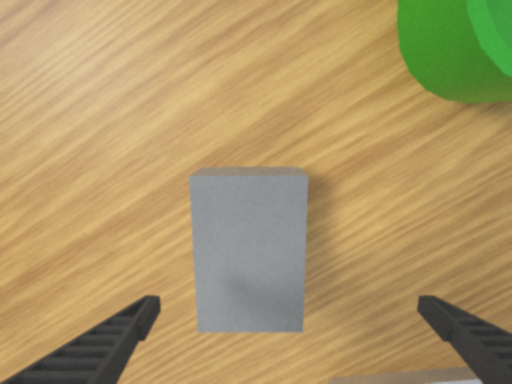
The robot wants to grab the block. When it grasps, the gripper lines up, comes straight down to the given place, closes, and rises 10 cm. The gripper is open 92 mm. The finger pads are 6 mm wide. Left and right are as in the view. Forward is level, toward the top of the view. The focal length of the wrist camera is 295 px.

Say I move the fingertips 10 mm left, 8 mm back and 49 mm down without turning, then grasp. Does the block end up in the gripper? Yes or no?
Yes
